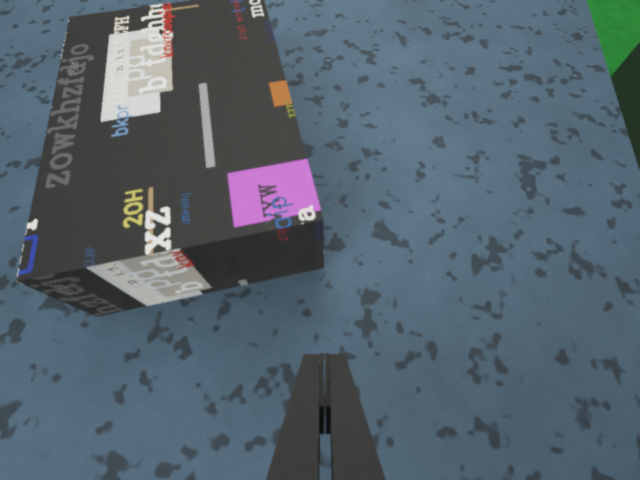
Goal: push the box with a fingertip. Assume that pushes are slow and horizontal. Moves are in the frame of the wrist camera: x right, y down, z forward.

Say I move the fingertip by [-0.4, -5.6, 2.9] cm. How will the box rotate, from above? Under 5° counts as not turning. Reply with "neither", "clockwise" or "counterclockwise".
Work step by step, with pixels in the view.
The push goes from [324, 365] to [311, 185].
In the view, it goes mostly up.
The center of mass is at [188, 134].
The push's line passes right of the center of mass.
Pushing up, right of the center of mass, turns it counterclockwise.
Answer: counterclockwise
